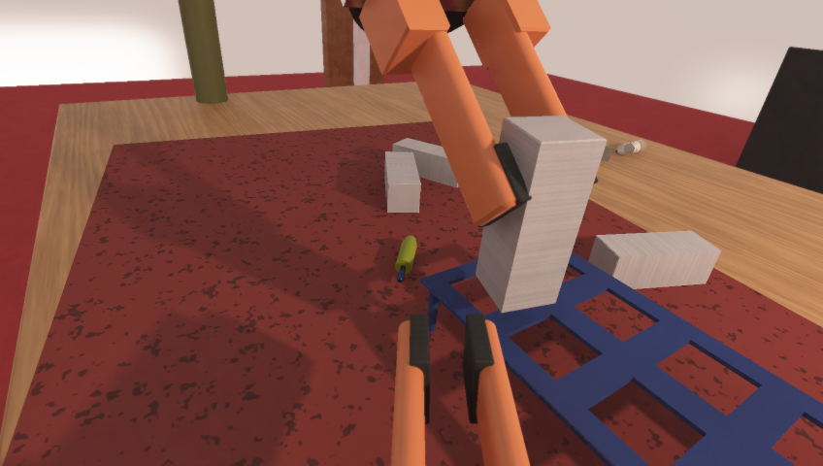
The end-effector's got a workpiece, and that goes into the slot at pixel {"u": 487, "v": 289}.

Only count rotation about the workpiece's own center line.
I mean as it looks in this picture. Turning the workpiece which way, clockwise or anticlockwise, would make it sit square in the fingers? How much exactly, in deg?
15° anticlockwise

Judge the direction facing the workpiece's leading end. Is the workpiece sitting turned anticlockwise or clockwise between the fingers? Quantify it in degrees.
15° anticlockwise

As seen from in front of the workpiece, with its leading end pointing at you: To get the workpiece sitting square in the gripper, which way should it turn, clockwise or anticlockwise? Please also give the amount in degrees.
15° clockwise
